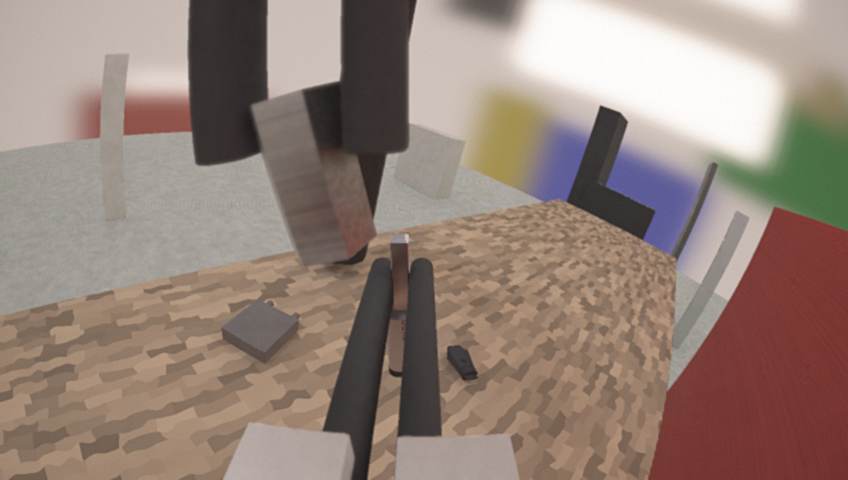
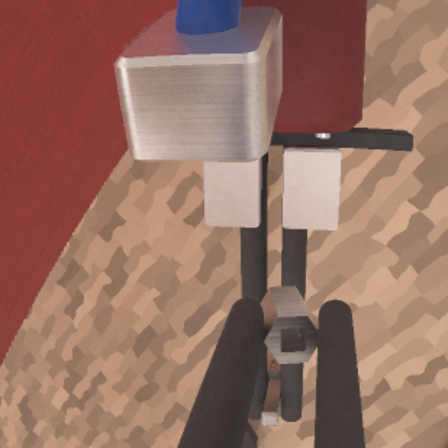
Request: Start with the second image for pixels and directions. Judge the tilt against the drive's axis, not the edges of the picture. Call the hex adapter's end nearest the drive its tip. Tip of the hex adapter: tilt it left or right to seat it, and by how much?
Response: Right by 10°
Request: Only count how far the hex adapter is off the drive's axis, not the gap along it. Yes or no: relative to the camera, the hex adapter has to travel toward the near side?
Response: No
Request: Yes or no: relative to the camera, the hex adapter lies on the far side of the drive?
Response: No
